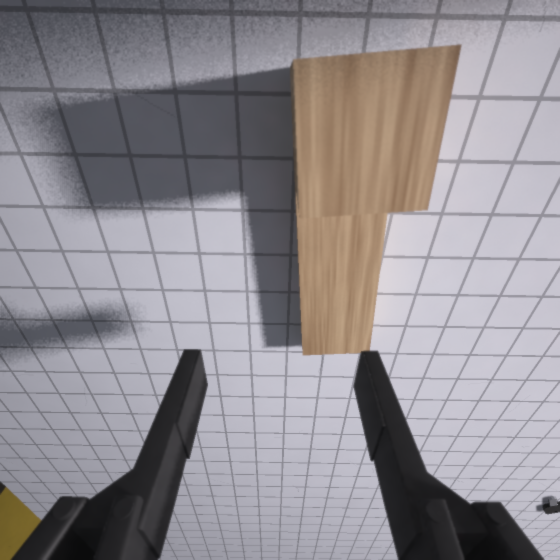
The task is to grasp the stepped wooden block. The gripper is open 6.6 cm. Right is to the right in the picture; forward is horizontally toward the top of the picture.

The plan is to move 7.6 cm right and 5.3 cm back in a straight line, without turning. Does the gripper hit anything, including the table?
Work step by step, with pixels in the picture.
Path of the gripper's tip: (280, 368) to (425, 436)
Height above the table: 6.6 cm to 6.6 cm
Nothing is in the way.
Answer: No
